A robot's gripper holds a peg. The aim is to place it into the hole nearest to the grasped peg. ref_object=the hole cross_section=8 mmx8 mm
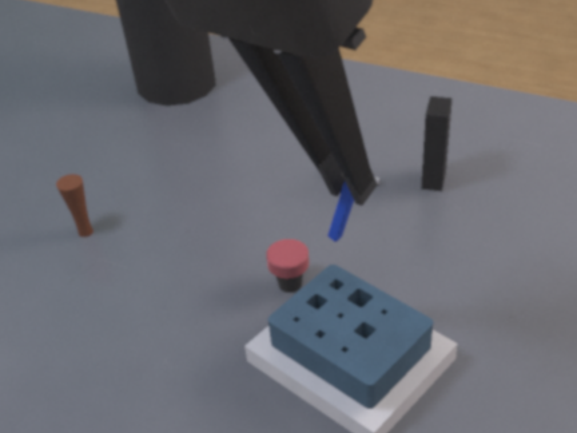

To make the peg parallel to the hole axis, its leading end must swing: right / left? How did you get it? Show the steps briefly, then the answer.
Leading end at (334, 236)
30 mm back along its center line: (344, 206)
If it were straight, that would be at (333, 200)
The difference has a component of 10.6 px right
At about 1.63 px/mm, that's 10.6 / 1.63 = 6.5 mm
Its tail end leans asin(6.5 / 30) = 13° that way, so its leading end points left
Final answer: right

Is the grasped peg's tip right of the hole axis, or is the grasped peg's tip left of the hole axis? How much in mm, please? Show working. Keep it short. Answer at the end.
Leading end at (334, 236), hole at (336, 284)
Gap along the axis ≈ 43.9 mm
Pushed straight in, it lands at (336, 284)
Its miss has a component of 0.1 px right
Scale that way ≈ 1.47 px/mm
Offset = 0.1 / 1.47 = 0.1 mm
Final answer: right, 0.1 mm

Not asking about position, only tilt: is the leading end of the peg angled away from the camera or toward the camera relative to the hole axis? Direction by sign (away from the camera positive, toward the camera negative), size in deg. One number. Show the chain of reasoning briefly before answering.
Leading end at (334, 236)
30 mm back along its center line: (344, 206)
If it were straight, that would be at (333, 200)
The difference has a component of 5.8 px toward the camera
At about 1.05 px/mm, that's 5.8 / 1.05 = 5.5 mm
Its tail end leans asin(5.5 / 30) = 11° that way, so its leading end points away from the camera
Final answer: 11
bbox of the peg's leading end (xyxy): [326, 229, 342, 242]
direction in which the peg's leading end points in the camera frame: [-0.20, 0.56, 0.80]
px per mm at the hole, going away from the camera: 1.1
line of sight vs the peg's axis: 39°
